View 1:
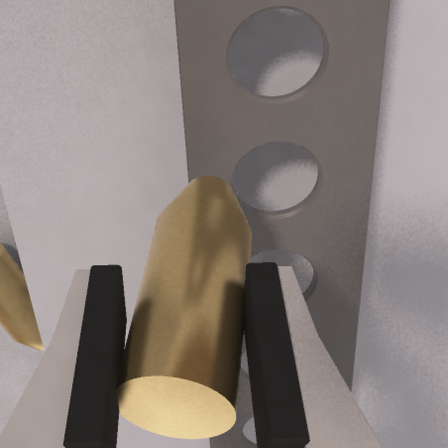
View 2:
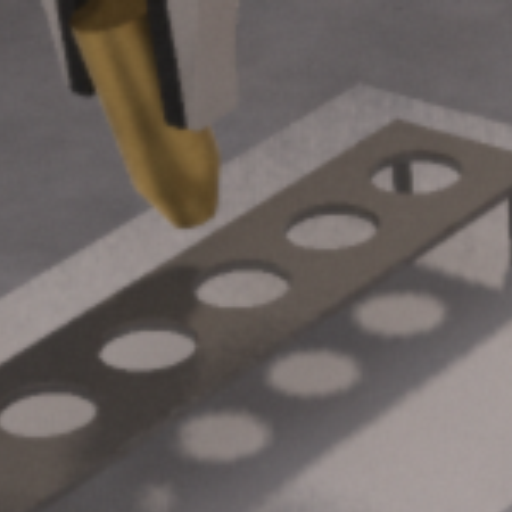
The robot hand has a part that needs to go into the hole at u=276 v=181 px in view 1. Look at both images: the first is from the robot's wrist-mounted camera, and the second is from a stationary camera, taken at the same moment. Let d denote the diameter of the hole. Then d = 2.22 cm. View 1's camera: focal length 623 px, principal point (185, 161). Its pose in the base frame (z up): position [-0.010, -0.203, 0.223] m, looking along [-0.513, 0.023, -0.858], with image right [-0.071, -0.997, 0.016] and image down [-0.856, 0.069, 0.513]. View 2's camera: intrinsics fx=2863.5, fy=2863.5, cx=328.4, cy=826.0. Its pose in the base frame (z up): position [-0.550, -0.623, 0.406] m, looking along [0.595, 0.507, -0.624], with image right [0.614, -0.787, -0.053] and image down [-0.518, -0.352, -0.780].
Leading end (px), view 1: (210, 193)
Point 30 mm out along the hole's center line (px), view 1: (296, 256)
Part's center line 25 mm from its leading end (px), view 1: (196, 275)
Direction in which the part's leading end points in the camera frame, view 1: [0.15, -0.66, 0.74]
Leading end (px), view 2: (194, 215)
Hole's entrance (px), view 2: (241, 283)
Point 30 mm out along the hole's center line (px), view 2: (232, 164)
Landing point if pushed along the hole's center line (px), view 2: (198, 255)
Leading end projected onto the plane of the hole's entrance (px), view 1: (208, 170)
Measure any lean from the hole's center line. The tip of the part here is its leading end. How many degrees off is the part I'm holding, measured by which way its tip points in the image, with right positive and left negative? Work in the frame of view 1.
11°
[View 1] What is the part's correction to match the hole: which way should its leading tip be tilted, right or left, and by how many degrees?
Left, 11 degrees
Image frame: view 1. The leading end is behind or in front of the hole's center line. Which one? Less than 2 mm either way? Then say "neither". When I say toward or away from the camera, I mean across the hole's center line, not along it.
In front
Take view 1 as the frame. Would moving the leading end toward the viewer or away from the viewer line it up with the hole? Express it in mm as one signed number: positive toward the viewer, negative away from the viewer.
-7.1
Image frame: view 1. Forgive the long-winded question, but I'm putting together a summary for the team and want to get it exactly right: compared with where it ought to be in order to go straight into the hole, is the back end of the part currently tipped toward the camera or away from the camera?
Away
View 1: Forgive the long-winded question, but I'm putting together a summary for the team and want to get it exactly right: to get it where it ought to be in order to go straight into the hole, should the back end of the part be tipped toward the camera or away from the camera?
Toward
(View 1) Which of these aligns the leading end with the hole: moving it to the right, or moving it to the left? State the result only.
Right
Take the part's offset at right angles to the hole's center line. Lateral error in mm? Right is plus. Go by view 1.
-16.7 mm
